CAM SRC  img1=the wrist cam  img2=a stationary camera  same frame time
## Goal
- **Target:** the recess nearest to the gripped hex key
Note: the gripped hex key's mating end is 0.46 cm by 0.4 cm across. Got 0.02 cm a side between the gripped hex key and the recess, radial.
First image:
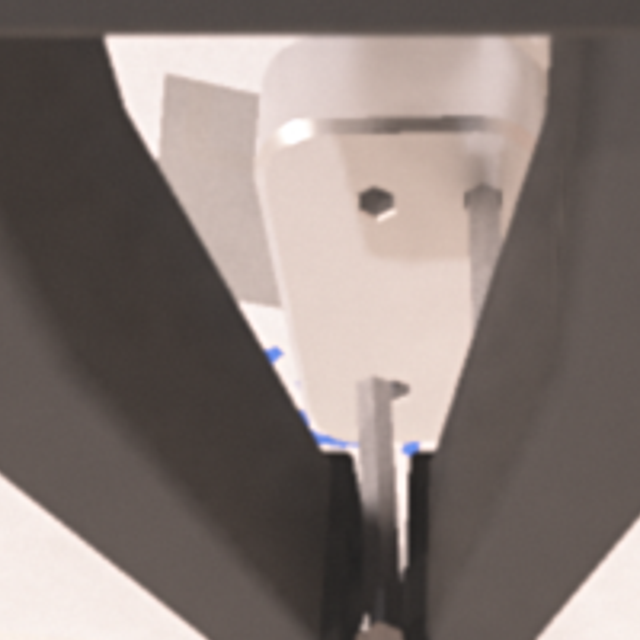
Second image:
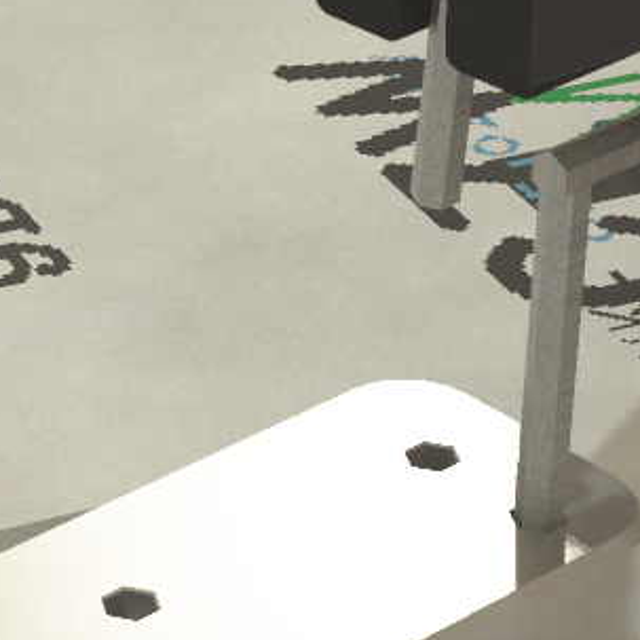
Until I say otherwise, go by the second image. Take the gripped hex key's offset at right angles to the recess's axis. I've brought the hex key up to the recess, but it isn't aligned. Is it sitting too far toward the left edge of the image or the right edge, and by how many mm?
The left edge, 1.3 mm
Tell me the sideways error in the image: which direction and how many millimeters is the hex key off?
Left, 1.3 mm
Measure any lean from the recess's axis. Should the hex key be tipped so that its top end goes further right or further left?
left
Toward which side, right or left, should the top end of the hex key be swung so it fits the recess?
left
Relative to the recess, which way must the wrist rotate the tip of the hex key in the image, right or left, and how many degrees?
Right, 3 degrees
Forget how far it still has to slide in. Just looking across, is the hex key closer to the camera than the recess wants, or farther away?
closer
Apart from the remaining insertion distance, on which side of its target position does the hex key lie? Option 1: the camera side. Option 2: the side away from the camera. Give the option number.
1
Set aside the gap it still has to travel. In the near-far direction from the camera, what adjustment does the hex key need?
Move it farther from the camera.
